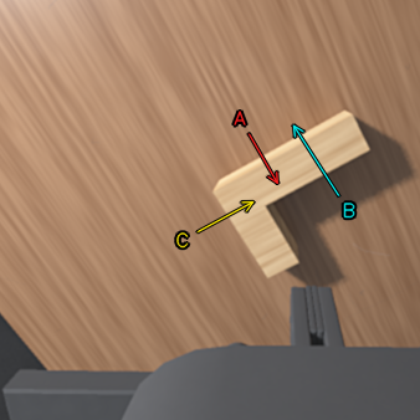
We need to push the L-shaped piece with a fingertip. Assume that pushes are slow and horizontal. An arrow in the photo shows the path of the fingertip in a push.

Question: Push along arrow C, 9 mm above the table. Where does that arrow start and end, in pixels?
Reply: From [197, 231] to [252, 202]

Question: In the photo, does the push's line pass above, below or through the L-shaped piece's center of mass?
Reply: Through it

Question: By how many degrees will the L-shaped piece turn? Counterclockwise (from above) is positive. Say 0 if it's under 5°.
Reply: 0
